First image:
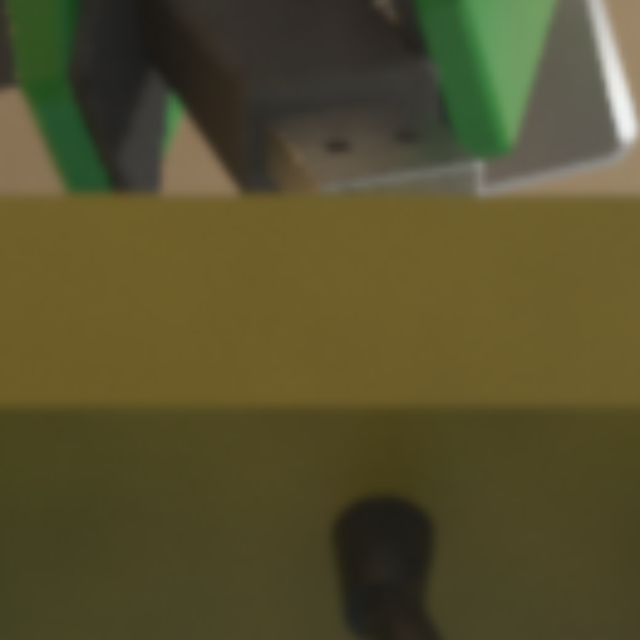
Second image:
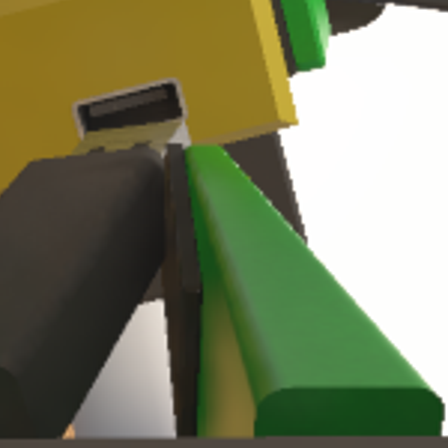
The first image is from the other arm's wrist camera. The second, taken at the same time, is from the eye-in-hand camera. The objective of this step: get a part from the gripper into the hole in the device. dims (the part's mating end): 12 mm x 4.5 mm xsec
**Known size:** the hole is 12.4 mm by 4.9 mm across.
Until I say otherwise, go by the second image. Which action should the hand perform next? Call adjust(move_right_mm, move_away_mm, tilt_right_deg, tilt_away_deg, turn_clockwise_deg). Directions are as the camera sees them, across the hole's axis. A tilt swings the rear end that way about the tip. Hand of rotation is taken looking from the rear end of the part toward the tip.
adjust(-0.8, 1.7, 21, -2, 2)
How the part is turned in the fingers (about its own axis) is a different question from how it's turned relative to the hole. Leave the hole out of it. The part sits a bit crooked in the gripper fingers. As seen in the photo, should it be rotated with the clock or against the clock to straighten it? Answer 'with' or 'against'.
with
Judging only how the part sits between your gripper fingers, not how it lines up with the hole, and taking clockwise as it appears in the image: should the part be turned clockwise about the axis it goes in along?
Yes
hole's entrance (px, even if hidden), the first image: [385, 290]
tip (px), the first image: [401, 204]
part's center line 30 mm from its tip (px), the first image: [267, 43]
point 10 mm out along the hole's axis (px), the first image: [385, 212]
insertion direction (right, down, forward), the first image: [0.00, 0.40, -0.92]
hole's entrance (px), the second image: [129, 111]
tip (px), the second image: [140, 143]
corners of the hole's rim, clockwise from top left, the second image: [75, 106], [174, 81], [183, 117], [86, 141]
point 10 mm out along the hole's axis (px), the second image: [133, 144]
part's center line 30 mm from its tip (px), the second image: [37, 289]
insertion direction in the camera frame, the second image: [-0.01, -0.29, 0.96]
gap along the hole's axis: 1.38 cm
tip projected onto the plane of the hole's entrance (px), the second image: [135, 98]
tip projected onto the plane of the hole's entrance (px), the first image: [402, 311]
